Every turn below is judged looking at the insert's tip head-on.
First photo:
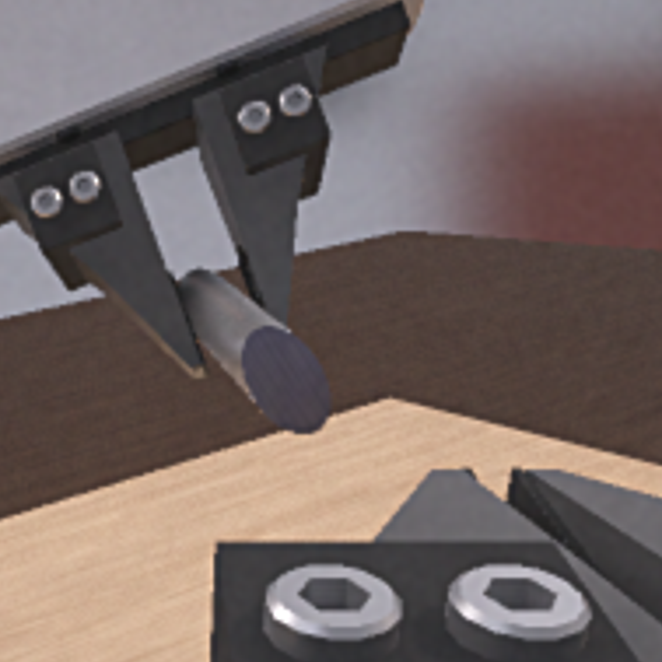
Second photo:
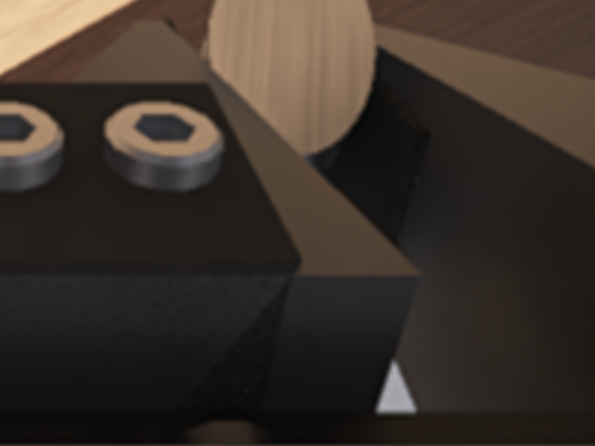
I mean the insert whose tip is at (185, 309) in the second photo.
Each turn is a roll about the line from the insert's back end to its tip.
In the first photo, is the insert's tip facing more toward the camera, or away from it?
Toward

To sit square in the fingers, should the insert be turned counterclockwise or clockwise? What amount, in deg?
Clockwise, 14°

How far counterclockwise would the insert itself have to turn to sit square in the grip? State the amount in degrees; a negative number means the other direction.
-14
